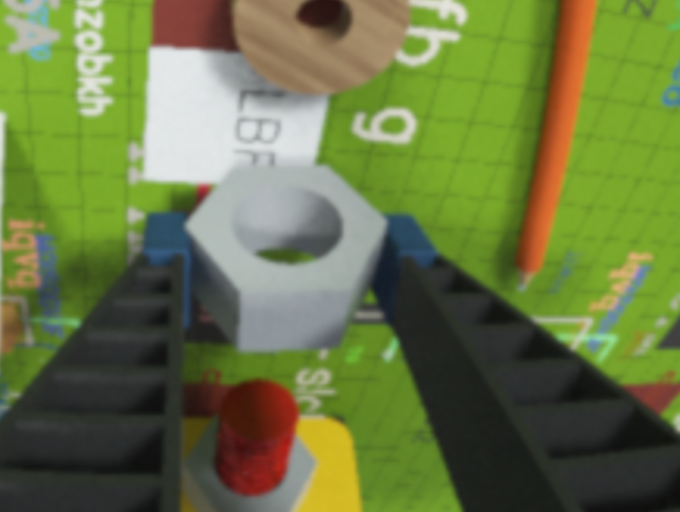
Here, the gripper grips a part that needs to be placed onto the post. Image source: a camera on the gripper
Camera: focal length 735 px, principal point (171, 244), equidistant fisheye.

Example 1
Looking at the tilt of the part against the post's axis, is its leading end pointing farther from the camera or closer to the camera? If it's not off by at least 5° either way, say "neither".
neither
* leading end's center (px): (281, 284)
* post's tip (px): (259, 409)
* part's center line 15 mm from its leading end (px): (287, 230)
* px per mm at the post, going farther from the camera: 3.4
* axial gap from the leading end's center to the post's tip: 44.2 mm
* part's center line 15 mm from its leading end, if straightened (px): (289, 229)
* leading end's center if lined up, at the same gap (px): (278, 287)
